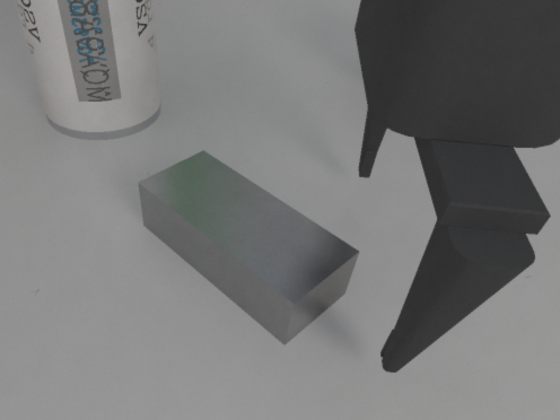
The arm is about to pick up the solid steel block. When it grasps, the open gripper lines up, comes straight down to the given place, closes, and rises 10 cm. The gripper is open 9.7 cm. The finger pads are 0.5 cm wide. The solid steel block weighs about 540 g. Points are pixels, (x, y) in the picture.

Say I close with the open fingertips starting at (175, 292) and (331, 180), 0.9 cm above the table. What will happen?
It's held firmly, and lifts cleanly.
